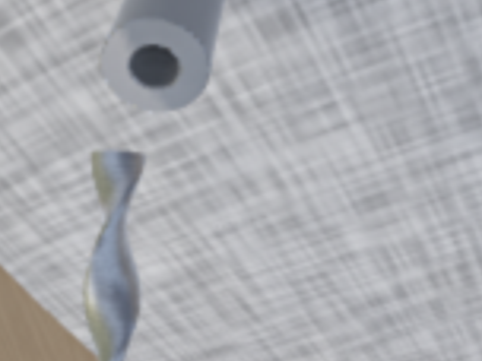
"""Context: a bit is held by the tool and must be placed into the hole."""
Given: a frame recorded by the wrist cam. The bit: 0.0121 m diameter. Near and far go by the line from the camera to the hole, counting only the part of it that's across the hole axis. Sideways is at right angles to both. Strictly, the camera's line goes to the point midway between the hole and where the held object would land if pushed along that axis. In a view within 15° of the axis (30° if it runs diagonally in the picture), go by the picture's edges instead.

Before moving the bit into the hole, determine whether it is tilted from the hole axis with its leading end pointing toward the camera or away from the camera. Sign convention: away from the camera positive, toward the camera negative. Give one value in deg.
-31
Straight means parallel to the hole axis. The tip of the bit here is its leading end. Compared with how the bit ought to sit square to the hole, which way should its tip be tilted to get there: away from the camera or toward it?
Away from the camera
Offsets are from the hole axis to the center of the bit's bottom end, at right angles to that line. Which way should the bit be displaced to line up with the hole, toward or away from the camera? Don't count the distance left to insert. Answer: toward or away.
toward
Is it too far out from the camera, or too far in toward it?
Too far out from the camera, 3 mm.
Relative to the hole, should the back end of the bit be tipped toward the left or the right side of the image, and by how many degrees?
Toward the left side, 12 degrees
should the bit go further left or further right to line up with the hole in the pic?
further right
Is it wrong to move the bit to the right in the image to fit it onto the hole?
No
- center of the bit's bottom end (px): [118, 154]
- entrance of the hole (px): [154, 67]
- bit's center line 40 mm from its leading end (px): [111, 344]
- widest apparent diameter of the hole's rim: 50 px
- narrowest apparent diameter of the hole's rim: 42 px
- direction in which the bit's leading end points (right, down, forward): [-0.04, -0.98, 0.21]
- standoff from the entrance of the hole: 30 mm
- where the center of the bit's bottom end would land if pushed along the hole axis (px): [142, 76]
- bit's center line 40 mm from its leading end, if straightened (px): [80, 300]
